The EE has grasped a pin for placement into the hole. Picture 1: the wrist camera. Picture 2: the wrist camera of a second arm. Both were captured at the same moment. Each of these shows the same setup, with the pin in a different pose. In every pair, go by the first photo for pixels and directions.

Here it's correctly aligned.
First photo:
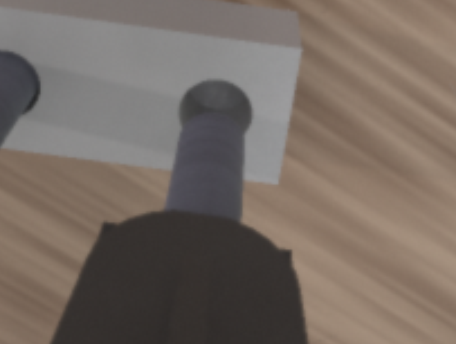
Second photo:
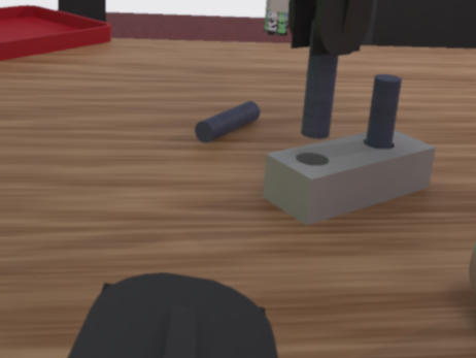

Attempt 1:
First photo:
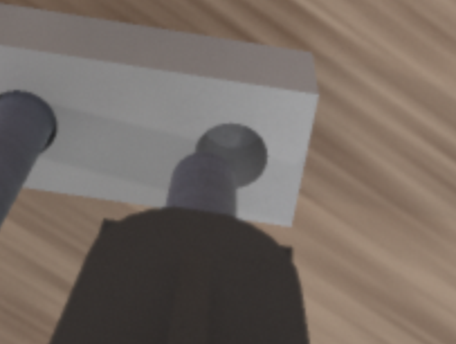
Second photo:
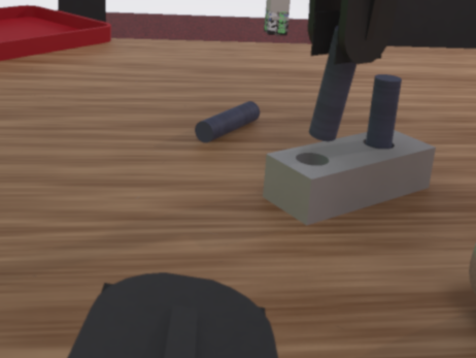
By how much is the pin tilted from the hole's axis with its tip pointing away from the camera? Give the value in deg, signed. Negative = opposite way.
+11
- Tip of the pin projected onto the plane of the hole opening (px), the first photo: (207, 154)
